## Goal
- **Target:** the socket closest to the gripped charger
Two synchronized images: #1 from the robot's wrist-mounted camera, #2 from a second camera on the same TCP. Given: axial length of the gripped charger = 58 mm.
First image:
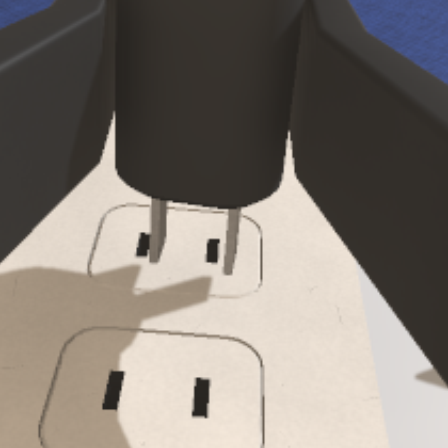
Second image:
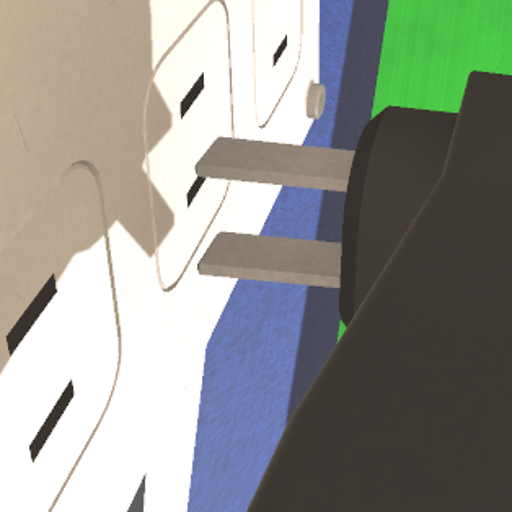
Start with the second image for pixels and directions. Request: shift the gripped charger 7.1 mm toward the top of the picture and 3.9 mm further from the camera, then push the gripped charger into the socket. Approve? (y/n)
No. Twist the gripped charger 6° anticlockwise, as seen from its tail end. Then make that move, and push it straight in.
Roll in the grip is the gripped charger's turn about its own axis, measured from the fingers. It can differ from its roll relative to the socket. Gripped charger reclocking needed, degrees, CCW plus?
+8°
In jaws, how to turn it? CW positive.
-8°
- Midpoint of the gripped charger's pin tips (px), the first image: [193, 258]
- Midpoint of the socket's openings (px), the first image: [178, 247]
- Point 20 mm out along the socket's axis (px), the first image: [184, 154]
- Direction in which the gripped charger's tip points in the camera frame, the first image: [-0.07, 0.89, 0.44]
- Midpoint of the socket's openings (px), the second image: [195, 140]
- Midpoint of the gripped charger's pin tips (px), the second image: [206, 204]
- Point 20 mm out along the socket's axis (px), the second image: [365, 158]
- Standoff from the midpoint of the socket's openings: 3.8 mm
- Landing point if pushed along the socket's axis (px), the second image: [171, 201]
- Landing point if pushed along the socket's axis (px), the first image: [192, 276]
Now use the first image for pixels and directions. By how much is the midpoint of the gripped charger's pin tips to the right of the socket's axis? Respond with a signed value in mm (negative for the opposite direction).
2.8
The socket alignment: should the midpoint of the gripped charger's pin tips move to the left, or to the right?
Left
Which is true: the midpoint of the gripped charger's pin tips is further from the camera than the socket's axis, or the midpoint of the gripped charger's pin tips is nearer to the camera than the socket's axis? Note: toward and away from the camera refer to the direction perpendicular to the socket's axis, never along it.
Nearer
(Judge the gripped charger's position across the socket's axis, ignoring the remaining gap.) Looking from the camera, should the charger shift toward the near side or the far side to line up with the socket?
Far side
